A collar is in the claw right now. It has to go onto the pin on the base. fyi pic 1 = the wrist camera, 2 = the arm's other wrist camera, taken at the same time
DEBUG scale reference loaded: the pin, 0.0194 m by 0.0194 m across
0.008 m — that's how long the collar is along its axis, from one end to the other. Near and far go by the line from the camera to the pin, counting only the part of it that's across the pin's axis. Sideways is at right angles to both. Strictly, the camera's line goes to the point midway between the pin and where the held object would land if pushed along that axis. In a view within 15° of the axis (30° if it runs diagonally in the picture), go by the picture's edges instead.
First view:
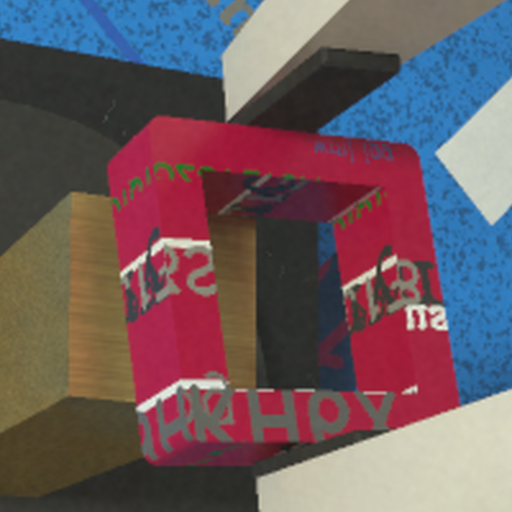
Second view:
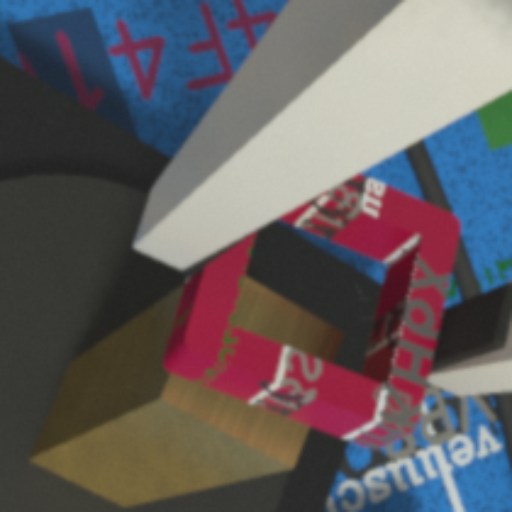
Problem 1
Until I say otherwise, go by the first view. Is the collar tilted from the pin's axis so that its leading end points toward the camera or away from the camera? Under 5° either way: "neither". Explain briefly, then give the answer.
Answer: If it were straight, the collar would be seen about 32° from end-on
It's seen about 39° from end-on
Its rear end leans 39 - 32 = 7° away from the camera, so its leading end points toward the camera
Answer: toward
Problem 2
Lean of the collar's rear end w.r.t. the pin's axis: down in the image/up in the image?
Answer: up
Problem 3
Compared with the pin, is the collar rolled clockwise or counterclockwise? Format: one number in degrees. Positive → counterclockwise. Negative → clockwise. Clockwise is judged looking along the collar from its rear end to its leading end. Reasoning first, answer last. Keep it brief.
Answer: Across its leading end, its midline runs from [240, 170] to [281, 466]
Matched to the pin, that would run from [252, 172] to [269, 465]
So it's rolled about 5° counterclockwise
Answer: 5
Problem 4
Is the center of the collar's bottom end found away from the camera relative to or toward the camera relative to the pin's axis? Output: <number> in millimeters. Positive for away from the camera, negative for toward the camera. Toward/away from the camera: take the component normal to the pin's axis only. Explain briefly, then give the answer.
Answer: The first view: leading end at [260, 315], pin at [165, 304]
The second view: leading end at [299, 304], pin at [255, 364]
Let g be the gap along the axis, d the offset away from the first view's camera, and s the offset downward in the first view
s ≈ 5.3 mm
In the first view it looks 7.1 mm out along the axis: 0.49 g + 0.87 d - 0.03 s = 7.1
In the second view it looks -4.5 mm across the axis (down is positive): -0.96 d + 0.29 s = -4.5
Solving: g = 3.6 mm, d = 6.3 mm
Answer: 6.3
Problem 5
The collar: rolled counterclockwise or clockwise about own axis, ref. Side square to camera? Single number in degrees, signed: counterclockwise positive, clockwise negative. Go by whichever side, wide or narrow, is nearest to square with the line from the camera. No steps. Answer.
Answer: -29
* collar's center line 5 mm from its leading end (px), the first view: [290, 296]
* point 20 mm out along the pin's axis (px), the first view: [269, 241]
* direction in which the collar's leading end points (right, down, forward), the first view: [-0.40, 0.20, 0.90]
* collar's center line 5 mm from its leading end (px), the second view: [317, 289]
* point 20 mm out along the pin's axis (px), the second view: [340, 326]
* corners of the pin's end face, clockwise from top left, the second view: [217, 260], [344, 333], [293, 468], [160, 398]
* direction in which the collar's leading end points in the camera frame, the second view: [-0.27, 0.20, 0.94]
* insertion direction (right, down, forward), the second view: [-0.34, 0.10, 0.94]
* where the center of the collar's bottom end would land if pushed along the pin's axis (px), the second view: [285, 312]
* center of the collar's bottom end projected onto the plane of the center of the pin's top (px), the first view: [242, 324]
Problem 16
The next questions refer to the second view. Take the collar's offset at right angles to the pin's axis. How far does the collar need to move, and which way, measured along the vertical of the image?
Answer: 4.3 mm toward the bottom
